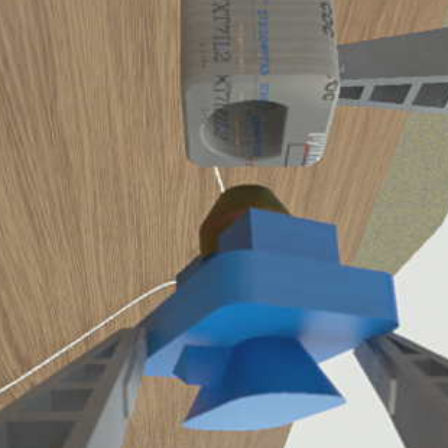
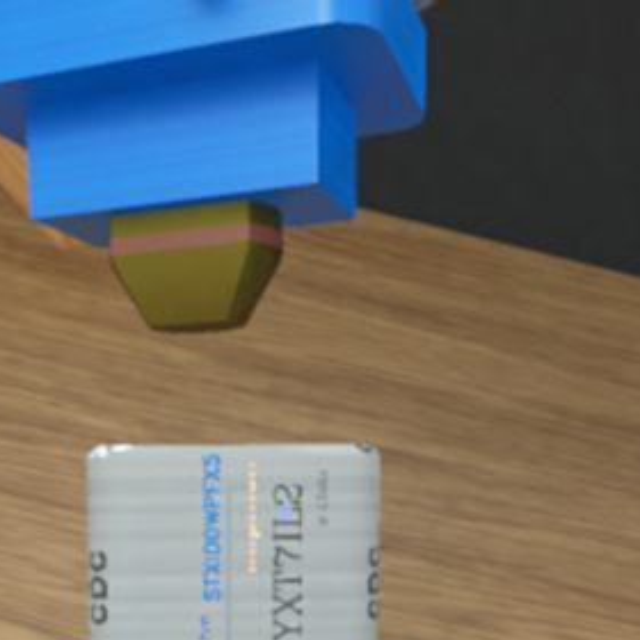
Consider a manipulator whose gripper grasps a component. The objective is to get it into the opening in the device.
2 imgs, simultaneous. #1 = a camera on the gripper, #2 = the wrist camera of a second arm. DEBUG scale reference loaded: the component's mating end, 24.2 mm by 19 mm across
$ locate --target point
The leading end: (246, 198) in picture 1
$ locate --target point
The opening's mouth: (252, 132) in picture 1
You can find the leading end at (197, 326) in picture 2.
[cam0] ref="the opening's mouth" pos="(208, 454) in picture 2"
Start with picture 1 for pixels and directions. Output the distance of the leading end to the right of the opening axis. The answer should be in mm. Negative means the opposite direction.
-2.1
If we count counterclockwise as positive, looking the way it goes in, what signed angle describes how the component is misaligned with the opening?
-26°
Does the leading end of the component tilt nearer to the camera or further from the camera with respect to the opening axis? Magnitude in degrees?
1° nearer
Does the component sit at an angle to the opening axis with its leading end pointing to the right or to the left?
Left
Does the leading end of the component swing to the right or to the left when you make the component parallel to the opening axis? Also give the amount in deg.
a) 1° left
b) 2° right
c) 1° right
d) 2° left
b
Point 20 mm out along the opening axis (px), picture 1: (255, 203)
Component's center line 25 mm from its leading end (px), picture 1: (252, 292)
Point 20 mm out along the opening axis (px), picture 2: (207, 308)
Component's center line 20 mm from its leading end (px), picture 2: (194, 178)
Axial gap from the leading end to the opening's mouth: 17.9 mm
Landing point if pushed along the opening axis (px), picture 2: (198, 454)
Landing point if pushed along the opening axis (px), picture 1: (244, 135)
